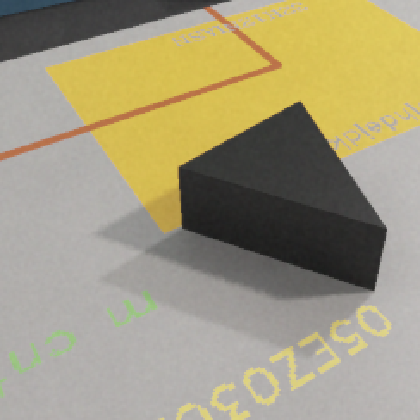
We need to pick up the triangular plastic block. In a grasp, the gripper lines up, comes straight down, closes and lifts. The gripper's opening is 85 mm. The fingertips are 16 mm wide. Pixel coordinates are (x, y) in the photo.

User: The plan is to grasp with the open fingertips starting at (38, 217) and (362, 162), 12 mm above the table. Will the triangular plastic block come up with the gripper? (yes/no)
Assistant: yes
